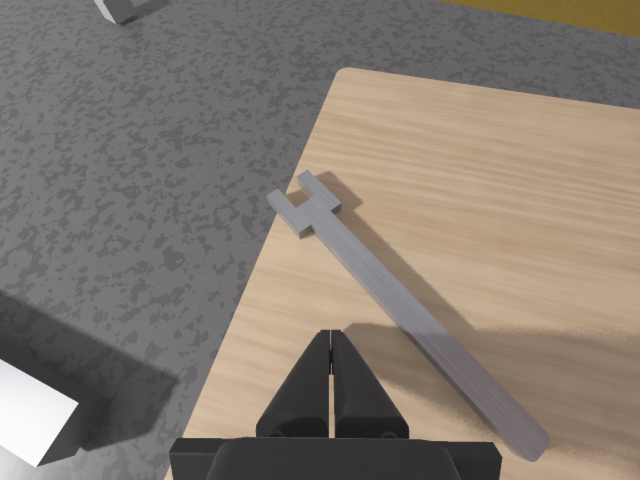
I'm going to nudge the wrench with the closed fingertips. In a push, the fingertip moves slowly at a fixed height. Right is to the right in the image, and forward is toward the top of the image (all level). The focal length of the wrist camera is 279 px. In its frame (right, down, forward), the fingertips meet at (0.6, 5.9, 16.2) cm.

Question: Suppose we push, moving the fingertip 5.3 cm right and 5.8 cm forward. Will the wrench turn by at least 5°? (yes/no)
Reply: yes
